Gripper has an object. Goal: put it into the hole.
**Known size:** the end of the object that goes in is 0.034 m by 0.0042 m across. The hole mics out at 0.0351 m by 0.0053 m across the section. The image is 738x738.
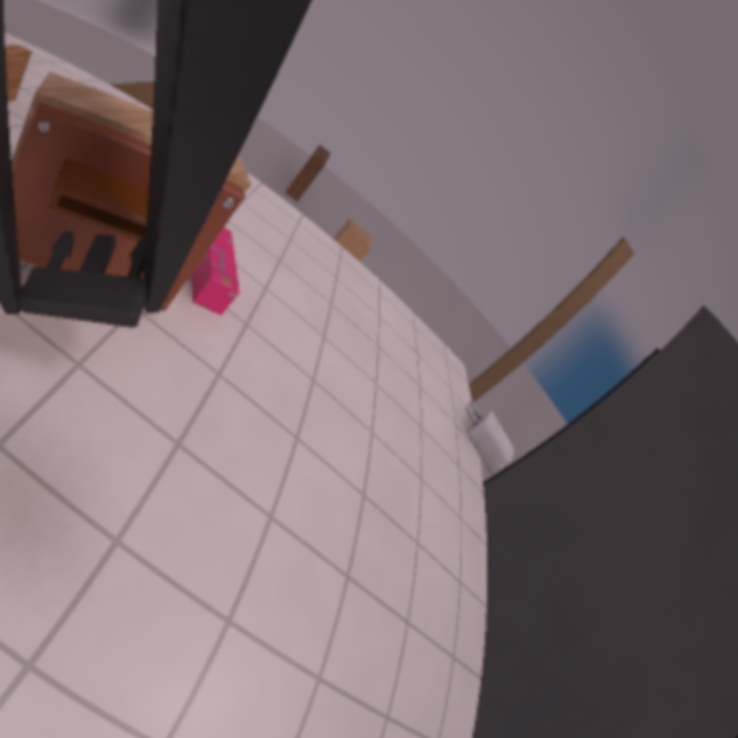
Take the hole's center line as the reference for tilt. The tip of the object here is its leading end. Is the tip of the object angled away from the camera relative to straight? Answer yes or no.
no

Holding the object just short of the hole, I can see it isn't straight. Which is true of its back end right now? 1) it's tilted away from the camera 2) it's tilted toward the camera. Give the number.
1

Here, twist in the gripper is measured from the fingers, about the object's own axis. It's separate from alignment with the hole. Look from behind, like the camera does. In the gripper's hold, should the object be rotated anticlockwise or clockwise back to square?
It should be rotated clockwise by 10 degrees.

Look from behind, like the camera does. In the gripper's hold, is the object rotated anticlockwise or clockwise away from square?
It's rotated anticlockwise by 10 degrees.

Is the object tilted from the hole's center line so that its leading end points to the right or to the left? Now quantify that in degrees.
12 degrees right

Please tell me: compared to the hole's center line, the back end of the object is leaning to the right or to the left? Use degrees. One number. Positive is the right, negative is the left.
-12

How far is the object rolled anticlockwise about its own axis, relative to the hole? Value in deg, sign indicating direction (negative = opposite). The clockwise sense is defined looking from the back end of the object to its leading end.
29
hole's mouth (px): [105, 217]
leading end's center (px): [106, 238]
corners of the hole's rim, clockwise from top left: [60, 194], [153, 229], [146, 240], [56, 205]
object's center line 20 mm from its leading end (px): [89, 279]
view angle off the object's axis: 44 degrees
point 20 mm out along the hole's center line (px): [101, 249]
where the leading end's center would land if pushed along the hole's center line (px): [108, 222]
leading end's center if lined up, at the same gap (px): [103, 232]
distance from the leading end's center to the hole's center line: 2.5 mm
